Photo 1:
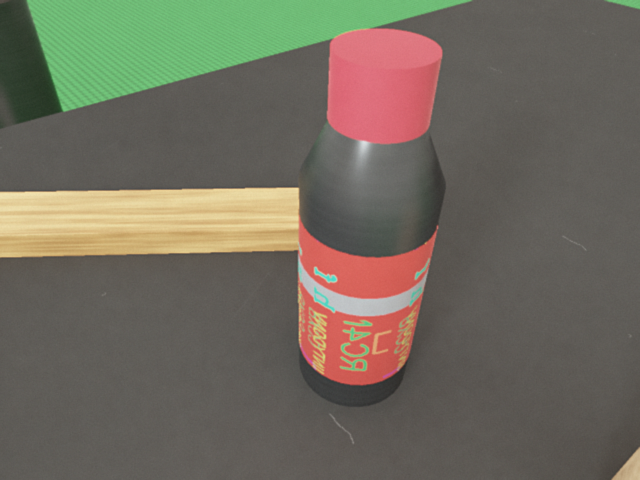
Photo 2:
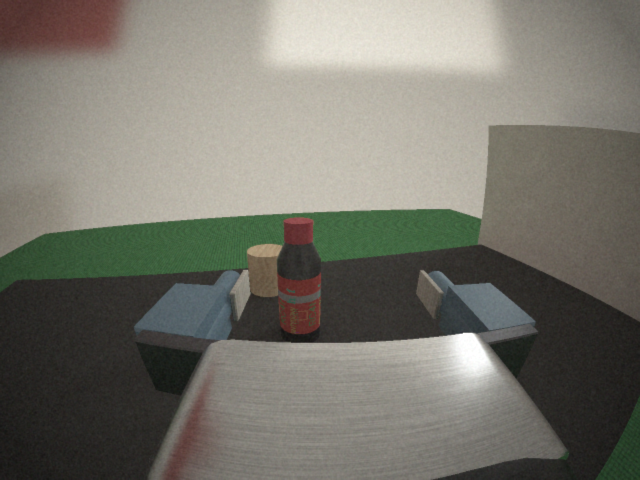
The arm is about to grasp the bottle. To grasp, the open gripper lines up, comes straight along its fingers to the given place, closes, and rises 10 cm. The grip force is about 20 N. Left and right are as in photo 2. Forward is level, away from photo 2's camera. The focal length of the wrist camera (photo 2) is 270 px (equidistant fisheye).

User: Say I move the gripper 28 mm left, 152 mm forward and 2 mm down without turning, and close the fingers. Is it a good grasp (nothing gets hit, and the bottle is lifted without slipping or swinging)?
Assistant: Yes.

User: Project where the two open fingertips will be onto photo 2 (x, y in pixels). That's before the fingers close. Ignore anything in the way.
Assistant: [259, 217] and [340, 218]

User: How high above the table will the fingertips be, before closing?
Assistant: 127 mm
